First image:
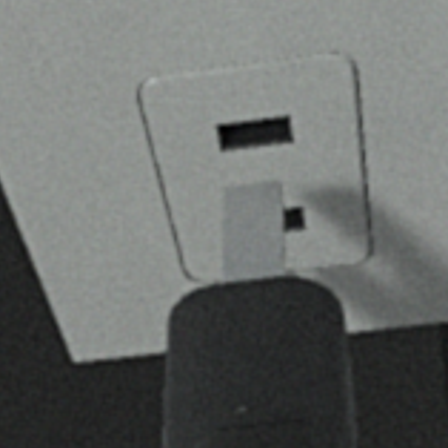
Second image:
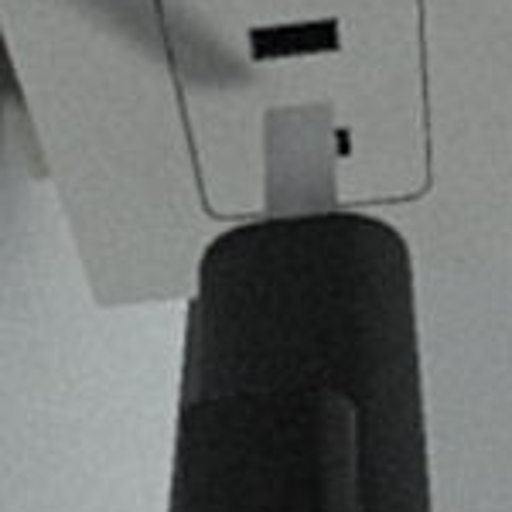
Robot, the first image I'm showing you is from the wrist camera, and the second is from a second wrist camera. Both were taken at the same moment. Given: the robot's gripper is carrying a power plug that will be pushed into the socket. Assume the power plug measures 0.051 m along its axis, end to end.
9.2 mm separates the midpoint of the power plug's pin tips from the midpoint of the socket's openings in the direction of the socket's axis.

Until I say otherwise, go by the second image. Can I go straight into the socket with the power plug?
Yes. It's lined up and straight, so guide it straight in.
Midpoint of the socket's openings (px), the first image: [262, 179]
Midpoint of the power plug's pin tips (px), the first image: [261, 231]
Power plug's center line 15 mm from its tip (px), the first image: [263, 330]
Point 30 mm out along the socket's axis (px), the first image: [266, 373]
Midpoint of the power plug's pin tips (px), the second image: [306, 163]
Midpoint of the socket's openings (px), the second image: [302, 95]
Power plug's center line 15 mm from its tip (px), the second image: [310, 278]
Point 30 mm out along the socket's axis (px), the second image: [309, 324]
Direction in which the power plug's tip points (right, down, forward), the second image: [-0.01, -0.85, 0.52]
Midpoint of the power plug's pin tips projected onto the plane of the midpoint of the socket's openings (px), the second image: [304, 99]
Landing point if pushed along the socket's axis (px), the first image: [260, 176]
